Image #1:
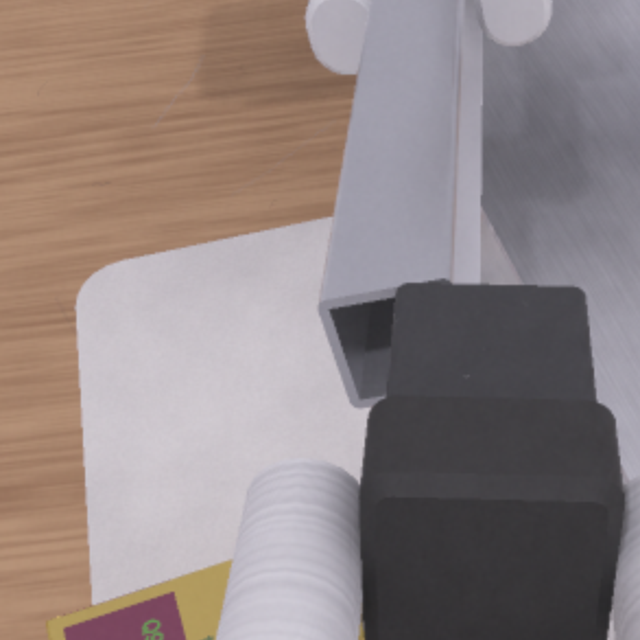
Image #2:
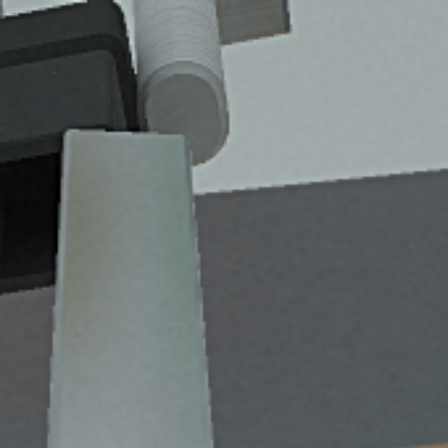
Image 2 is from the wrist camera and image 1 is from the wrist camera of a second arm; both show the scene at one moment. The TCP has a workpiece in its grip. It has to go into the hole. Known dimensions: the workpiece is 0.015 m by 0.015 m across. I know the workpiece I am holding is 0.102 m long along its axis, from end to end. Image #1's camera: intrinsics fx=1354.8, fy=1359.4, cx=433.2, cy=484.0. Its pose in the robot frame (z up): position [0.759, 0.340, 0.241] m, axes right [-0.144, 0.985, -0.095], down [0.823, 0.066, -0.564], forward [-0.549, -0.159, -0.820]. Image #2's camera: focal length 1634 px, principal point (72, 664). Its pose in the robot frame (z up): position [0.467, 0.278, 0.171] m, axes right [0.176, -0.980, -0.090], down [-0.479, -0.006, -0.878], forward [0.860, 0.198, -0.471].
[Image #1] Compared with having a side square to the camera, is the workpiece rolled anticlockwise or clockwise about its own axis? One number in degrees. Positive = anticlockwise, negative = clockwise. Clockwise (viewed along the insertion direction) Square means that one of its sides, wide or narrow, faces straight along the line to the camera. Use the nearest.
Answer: -18
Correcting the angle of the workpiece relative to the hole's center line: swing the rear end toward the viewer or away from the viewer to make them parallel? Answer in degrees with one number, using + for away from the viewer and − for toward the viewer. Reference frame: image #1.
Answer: 1
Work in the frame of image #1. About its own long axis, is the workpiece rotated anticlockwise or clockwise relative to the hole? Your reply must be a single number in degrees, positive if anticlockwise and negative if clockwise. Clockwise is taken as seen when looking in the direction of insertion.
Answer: -14
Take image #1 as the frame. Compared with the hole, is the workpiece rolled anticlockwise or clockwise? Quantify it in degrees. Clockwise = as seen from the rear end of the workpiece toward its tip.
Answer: 14° clockwise
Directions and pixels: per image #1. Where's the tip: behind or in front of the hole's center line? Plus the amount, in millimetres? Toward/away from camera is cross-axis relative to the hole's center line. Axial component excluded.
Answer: 1.3 mm in front
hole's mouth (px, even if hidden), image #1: (488, 361)
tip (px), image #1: (399, 346)
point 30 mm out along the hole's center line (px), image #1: (487, 226)
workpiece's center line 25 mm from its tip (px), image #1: (410, 227)
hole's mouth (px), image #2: (46, 214)
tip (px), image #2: (123, 191)
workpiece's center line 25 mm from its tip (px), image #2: (124, 297)
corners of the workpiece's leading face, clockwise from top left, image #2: (63, 128), (190, 135), (179, 250), (58, 244)
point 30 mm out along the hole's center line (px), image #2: (40, 351)
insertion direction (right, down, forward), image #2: [0.01, -0.69, 0.72]
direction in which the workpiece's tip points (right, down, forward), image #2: [0.02, -0.68, 0.74]
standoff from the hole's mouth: 0.4 mm
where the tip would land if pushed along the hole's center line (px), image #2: (123, 189)
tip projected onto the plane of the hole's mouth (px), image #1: (399, 348)
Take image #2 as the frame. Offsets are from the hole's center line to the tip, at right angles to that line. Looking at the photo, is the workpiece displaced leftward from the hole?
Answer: No
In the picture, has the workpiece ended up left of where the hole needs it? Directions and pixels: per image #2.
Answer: No
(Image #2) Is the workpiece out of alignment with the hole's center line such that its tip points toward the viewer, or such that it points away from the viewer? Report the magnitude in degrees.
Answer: 1° away
